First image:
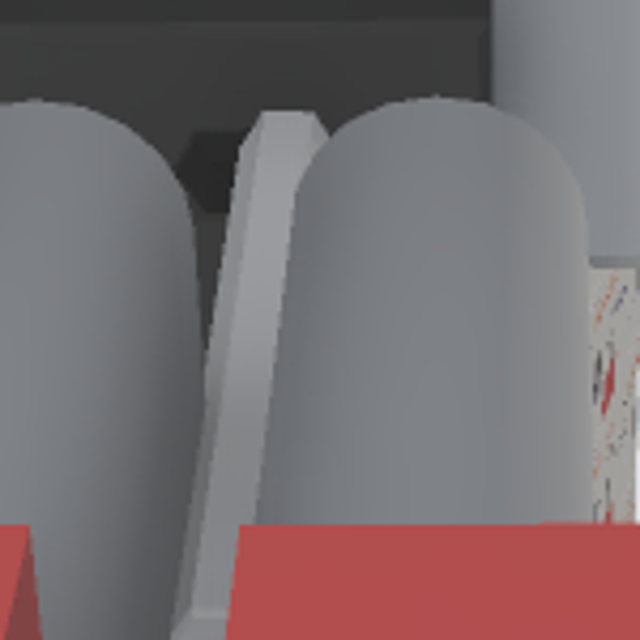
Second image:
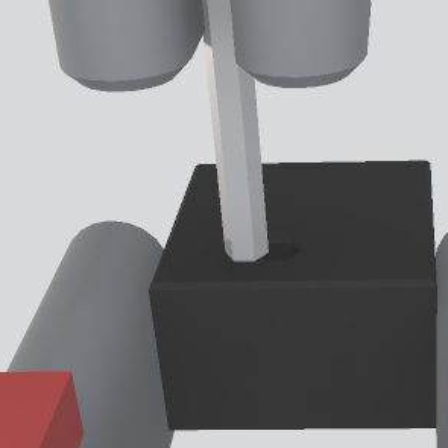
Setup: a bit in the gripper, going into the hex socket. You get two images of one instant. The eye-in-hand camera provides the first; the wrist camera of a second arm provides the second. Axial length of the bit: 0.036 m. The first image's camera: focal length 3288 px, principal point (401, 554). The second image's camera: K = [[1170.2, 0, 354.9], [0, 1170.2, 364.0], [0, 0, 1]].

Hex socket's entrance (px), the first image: (228, 175)
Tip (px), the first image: (289, 147)
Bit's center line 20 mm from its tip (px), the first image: (255, 403)
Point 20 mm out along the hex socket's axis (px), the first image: (186, 433)
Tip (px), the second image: (247, 254)
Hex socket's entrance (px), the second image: (277, 249)
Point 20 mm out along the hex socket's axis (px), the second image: (260, 38)
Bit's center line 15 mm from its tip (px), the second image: (232, 98)
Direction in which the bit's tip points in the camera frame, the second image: [0.03, 0.84, 0.54]
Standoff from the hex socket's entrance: 0.3 mm
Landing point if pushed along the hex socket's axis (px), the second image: (247, 256)
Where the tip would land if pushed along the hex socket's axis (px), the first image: (289, 144)

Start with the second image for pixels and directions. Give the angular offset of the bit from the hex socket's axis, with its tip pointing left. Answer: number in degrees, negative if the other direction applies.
0.0

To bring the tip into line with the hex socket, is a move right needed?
Yes

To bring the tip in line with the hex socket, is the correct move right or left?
Right

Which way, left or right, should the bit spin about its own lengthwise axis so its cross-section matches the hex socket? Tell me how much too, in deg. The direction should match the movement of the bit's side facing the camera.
Right, 2.4°

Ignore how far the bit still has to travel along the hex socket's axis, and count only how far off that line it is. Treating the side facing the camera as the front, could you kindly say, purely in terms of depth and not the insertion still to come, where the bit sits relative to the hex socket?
In front of it

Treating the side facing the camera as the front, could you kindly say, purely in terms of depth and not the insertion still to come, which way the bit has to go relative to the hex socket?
Toward the back
